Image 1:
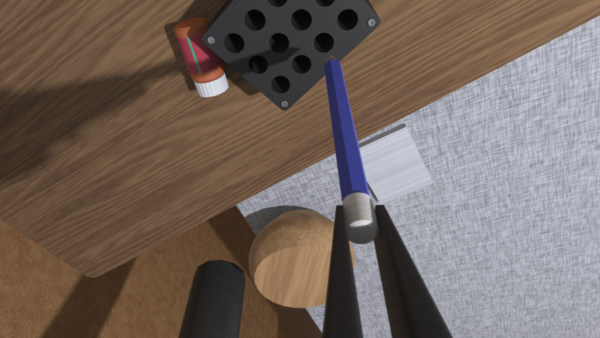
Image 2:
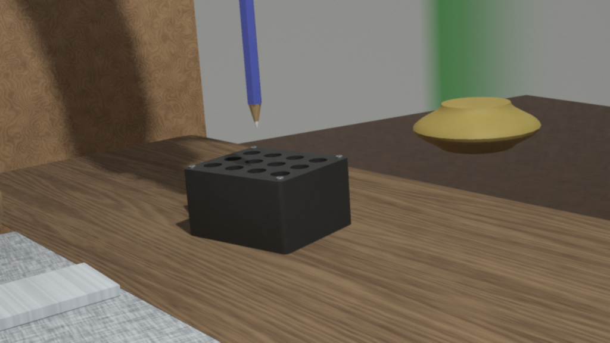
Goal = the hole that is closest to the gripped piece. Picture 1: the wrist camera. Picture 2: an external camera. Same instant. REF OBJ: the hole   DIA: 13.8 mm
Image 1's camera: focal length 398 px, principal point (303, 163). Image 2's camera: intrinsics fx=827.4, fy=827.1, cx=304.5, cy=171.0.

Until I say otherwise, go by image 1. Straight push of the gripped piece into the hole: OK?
No. Shift the gripped piece 3 mm to the left and 2 mm further from the camera. Then guide it straight in.
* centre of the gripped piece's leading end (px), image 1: (330, 56)
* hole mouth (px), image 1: (323, 42)
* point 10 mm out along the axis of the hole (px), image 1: (324, 48)
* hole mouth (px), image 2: (256, 170)
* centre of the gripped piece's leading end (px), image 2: (256, 127)
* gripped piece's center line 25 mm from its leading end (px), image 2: (253, 91)
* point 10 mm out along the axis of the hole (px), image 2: (255, 156)
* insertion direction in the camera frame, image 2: [0.06, 0.97, 0.24]
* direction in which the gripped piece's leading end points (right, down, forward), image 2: [0.07, 0.97, 0.23]
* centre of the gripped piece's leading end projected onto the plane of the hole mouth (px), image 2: (260, 171)
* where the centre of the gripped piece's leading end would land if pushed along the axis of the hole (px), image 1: (327, 39)
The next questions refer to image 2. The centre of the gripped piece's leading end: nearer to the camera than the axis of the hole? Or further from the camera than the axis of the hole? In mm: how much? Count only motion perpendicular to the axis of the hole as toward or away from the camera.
2 mm nearer
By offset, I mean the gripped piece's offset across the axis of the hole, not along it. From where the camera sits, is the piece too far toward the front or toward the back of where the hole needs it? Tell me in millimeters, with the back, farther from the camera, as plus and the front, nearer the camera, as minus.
-2 mm
